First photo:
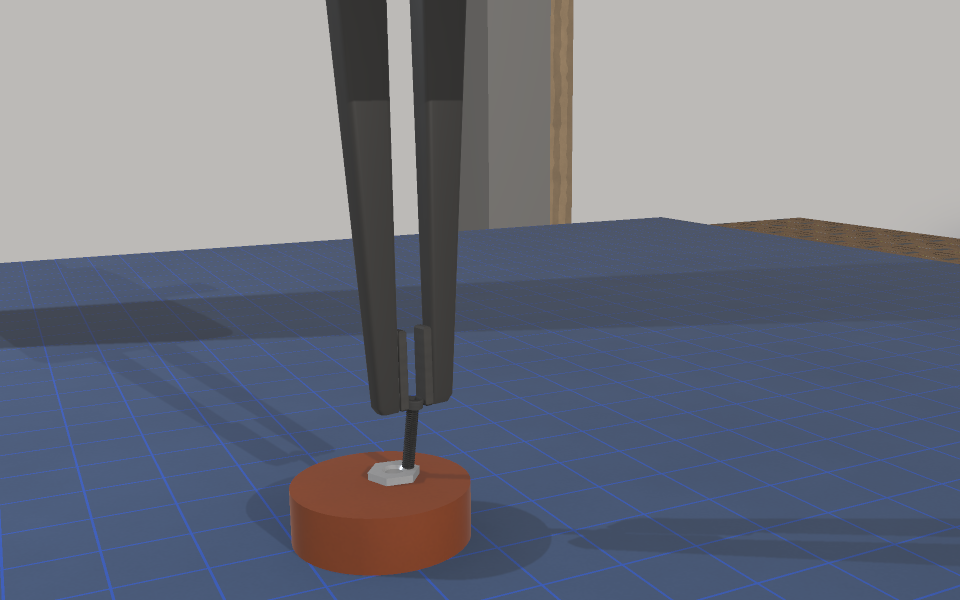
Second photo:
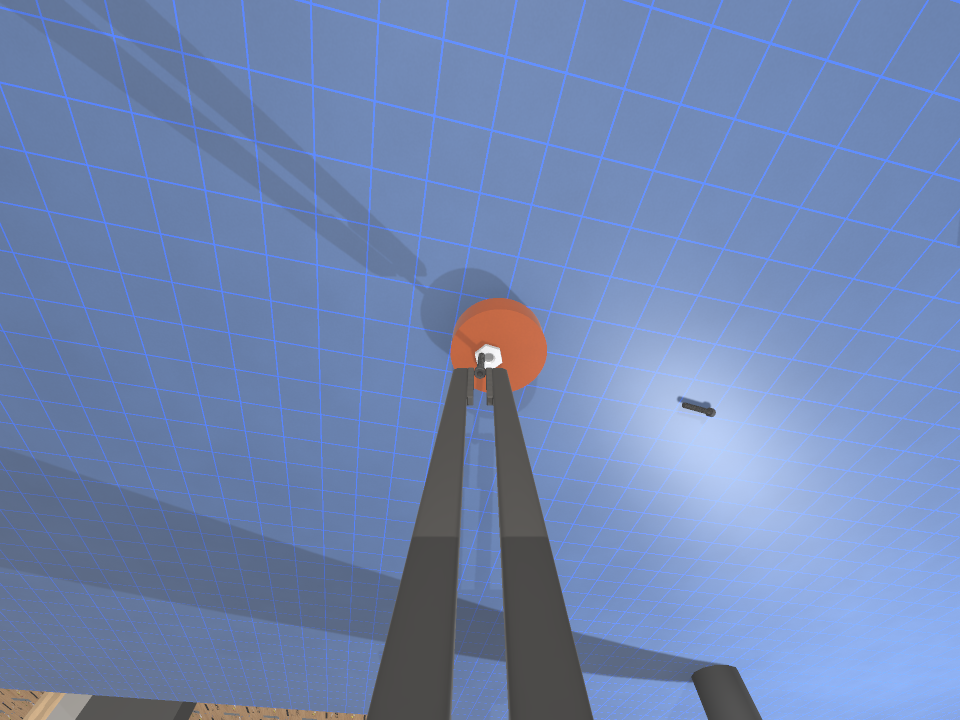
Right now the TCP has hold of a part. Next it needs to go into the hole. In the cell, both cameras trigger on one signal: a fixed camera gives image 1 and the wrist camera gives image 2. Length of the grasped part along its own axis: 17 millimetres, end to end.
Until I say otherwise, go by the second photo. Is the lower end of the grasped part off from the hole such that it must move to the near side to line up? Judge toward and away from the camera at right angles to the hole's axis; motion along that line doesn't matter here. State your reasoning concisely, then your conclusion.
The second photo: tip at (481, 355), hole at (488, 358)
The first photo: tip at (408, 466), hole at (393, 469)
Let g be the gap along the axis, d the offset away from the second photo's camera, and s the offset to the right in the second photo
s ≈ -2.9 mm
In the second photo it looks -1.3 mm out along the axis: 0.5 g + 0.86 d + 0.02 s = -1.3
In the first photo it looks 0.4 mm out along the axis: 0.94 g + 0.29 d - 0.2 s = 0.4
Solving: g = 0.3 mm, d = -1.6 mm
=> no
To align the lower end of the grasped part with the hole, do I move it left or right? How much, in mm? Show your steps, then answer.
Tip at (481, 355), hole at (488, 358)
Gap along the axis ≈ 0.3 mm
Pushed straight in, it lands at (481, 355)
Its miss has a component of 6.8 px left
Scale that way ≈ 2.34 px/mm
Offset = 6.8 / 2.34 = 2.9 mm
=> right, 2.9 mm
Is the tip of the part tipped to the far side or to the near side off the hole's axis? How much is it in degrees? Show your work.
If it were straight, the part would be seen about 30° from end-on
It's seen about 24° from end-on
Its tail end leans 30 - 24 = 6° to the near side, so its tip points to the far side
=> far side, 6°
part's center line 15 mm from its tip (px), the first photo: (412, 407)
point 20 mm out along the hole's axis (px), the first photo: (391, 387)
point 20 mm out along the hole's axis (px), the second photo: (489, 384)
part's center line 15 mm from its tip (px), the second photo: (480, 371)
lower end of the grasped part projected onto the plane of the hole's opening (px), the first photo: (408, 468)
